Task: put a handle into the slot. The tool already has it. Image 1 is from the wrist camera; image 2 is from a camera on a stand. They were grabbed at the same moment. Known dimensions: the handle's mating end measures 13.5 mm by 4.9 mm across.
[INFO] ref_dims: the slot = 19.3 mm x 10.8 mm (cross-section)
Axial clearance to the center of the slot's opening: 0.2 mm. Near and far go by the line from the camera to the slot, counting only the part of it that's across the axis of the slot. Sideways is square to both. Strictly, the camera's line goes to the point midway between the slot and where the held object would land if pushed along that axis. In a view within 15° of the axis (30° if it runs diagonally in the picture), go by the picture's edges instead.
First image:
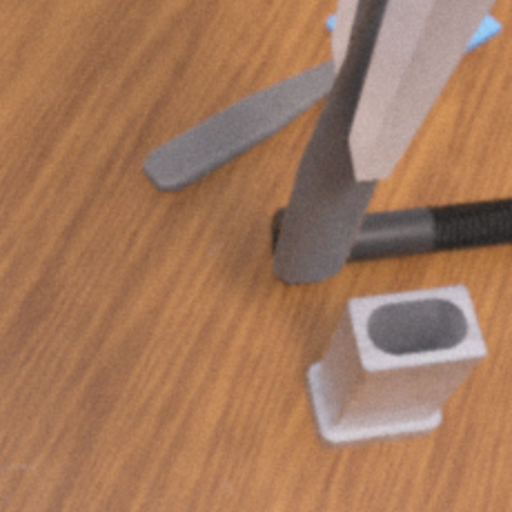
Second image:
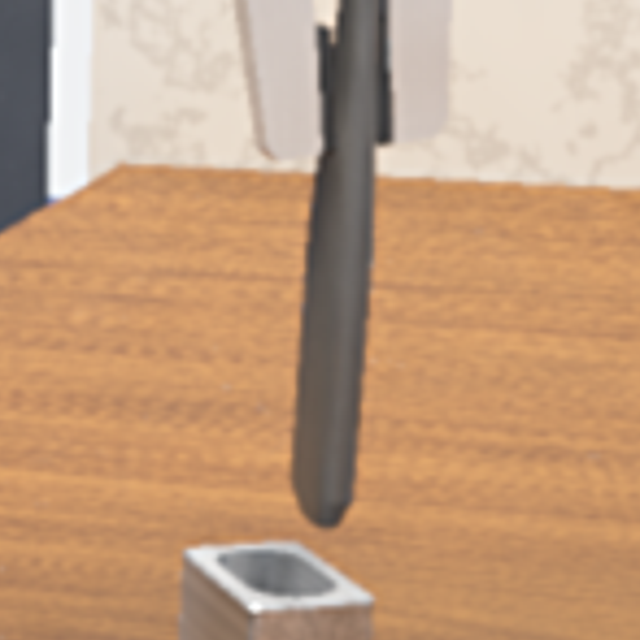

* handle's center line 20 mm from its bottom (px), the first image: (323, 218)
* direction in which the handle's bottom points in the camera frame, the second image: [0.00, 0.93, 0.37]
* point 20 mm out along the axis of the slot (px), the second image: (286, 405)
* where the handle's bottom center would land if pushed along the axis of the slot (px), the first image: (304, 276)
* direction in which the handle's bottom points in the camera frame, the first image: [-0.05, 0.40, 0.91]
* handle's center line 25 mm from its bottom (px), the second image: (334, 321)
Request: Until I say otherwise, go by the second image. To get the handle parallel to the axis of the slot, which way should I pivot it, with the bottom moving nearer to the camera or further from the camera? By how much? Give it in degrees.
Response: nearer, 0.8 degrees
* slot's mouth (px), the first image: (417, 326)
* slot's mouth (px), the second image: (275, 572)
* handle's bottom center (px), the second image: (319, 519)
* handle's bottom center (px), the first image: (304, 275)
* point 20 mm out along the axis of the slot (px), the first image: (449, 274)
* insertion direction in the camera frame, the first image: [-0.04, 0.40, 0.92]
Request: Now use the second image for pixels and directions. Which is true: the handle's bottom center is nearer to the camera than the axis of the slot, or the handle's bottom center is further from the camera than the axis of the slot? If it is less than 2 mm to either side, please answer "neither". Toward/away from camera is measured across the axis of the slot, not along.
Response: further
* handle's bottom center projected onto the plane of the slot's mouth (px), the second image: (319, 521)
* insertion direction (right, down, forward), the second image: [0.00, 0.93, 0.36]
